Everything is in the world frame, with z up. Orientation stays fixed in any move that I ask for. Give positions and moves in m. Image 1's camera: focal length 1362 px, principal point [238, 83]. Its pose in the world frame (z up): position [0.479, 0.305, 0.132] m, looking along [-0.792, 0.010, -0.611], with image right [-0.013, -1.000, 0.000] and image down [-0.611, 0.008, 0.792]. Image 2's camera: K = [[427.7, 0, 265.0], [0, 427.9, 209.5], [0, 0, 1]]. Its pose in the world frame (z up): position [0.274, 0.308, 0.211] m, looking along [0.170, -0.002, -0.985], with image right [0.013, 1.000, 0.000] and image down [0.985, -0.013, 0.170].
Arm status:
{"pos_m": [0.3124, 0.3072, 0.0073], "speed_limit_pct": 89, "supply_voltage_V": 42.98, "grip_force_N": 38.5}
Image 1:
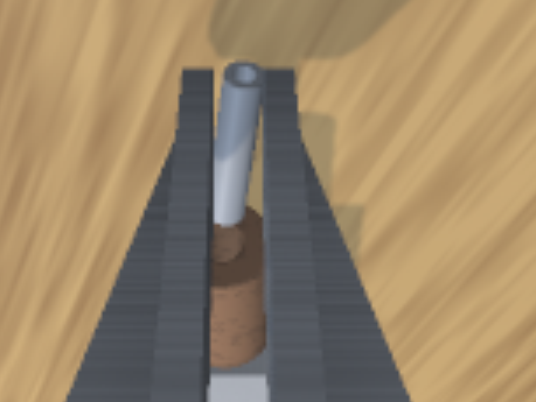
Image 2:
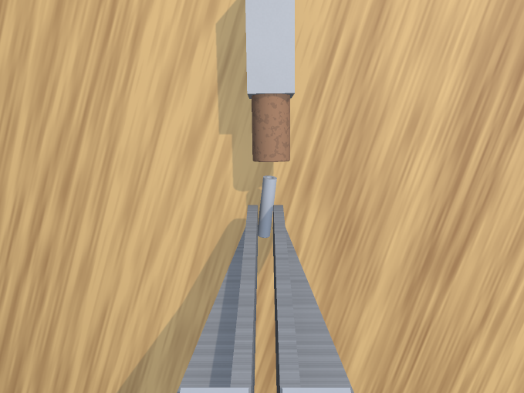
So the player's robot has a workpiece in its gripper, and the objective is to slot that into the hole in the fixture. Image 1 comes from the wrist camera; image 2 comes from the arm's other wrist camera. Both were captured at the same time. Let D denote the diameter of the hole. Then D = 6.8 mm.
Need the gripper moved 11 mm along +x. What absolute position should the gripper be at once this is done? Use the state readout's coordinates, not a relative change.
[0.3234, 0.3072, 0.0073]
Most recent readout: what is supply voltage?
42.98 V
